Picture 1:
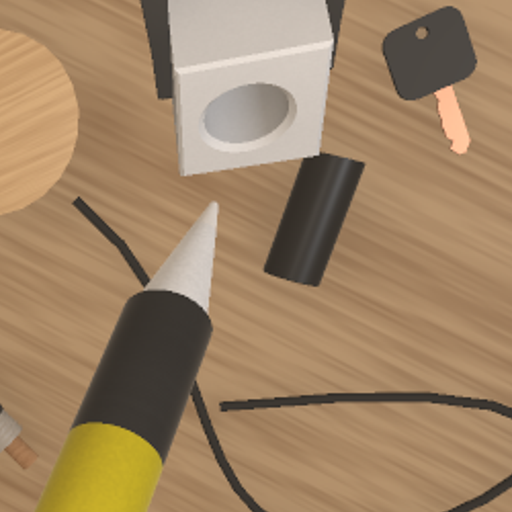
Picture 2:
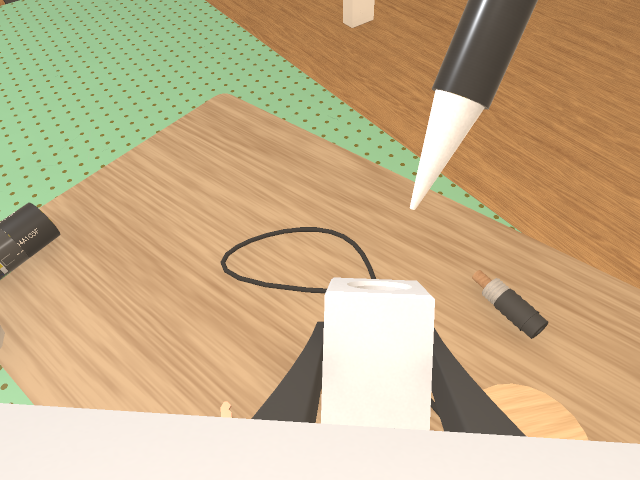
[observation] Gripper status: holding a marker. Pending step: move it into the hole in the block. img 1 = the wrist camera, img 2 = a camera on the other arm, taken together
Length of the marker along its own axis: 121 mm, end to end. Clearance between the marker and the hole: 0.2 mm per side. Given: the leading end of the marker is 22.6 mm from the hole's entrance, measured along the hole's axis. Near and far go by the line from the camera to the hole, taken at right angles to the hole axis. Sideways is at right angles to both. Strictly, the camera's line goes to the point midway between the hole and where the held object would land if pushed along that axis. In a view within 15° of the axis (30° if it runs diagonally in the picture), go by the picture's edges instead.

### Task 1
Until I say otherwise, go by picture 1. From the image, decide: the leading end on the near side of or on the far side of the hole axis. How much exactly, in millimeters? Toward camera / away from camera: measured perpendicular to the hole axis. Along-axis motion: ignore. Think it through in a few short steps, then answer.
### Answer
Picture 1: leading end at (214, 204), hole at (246, 119)
Picture 2: leading end at (412, 209), hole at (379, 285)
Let g be the gap along the axis, d the offset away from picture 1's camera, and s the offset to the right in picture 1
s ≈ -8.2 mm
In picture 1 it looks 14.2 mm out along the axis: 0.74 g + 0.68 d + 0.02 s = 14.2
In picture 2 it looks 22.1 mm out along the axis: 0.99 g + 0.13 d - 0.02 s = 22.1
Solving: g = 22.6 mm, d = -3.5 mm
So: Near side, 3.5 mm
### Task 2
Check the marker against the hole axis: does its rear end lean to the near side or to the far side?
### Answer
Near side
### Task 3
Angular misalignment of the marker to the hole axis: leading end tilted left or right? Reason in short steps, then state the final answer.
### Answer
Leading end at (214, 204)
50 mm back along its center line: (136, 397)
If it were straight, that would be at (242, 436)
The difference has a component of 96.5 px left
At about 6.15 px/mm, that's 96.5 / 6.15 = 15.7 mm
Its rear end leans asin(15.7 / 50) = 18° that way, so its leading end points right
So: Right
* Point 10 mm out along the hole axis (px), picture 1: (252, 156)
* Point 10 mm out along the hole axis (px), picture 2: (380, 251)
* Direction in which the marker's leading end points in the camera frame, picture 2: [-0.34, 0.90, 0.26]
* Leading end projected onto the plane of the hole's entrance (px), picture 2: (409, 287)
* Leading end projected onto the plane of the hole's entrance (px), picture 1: (203, 117)
